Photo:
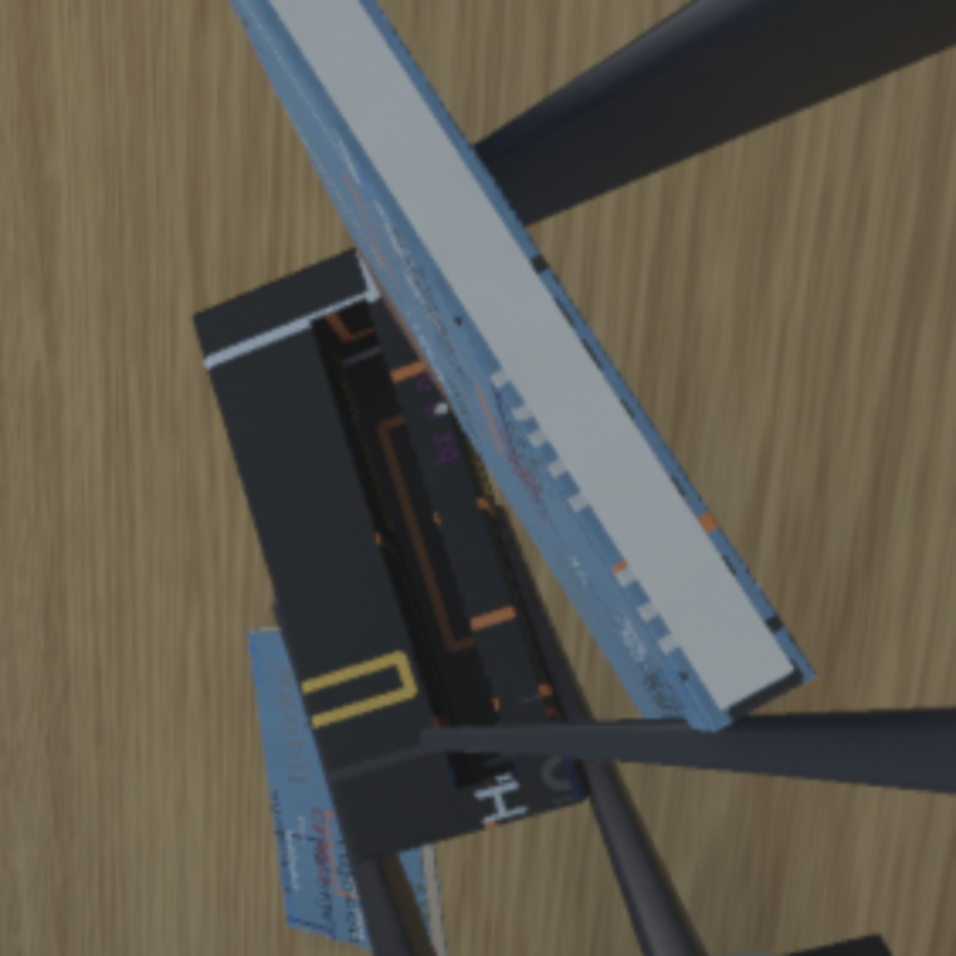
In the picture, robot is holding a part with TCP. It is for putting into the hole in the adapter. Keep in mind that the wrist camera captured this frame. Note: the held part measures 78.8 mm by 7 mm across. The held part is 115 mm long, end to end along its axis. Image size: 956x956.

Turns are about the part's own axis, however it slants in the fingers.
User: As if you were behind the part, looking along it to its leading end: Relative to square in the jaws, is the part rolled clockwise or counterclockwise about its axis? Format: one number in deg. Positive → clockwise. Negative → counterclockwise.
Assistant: -27

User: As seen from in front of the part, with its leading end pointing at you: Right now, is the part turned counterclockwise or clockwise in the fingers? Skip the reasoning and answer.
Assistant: clockwise

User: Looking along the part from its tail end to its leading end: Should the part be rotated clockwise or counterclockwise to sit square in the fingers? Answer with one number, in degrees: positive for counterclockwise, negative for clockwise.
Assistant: -27

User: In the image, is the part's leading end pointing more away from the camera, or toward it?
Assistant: away
